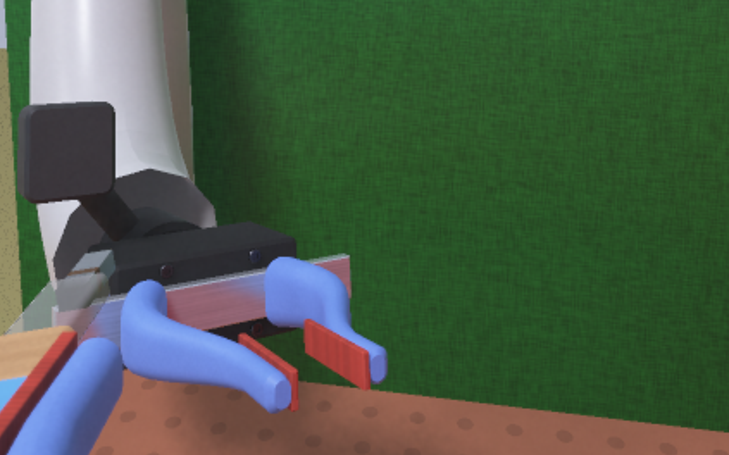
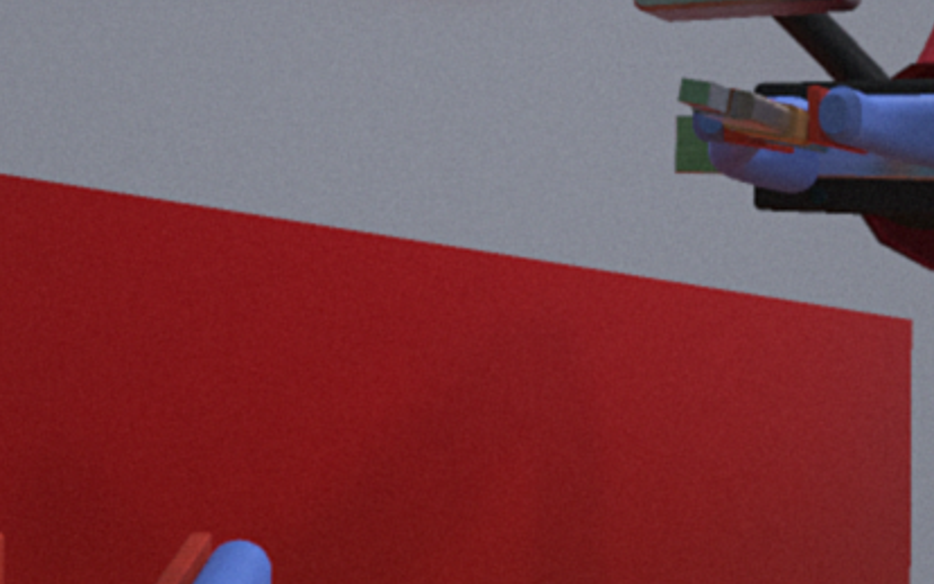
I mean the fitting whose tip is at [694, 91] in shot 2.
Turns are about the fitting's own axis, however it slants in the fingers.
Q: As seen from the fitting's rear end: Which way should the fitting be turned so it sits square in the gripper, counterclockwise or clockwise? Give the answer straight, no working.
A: Clockwise
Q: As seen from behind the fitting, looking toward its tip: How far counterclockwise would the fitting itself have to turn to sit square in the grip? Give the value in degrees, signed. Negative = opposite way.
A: -10
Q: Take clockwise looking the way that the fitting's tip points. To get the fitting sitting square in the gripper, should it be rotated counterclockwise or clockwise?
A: Clockwise
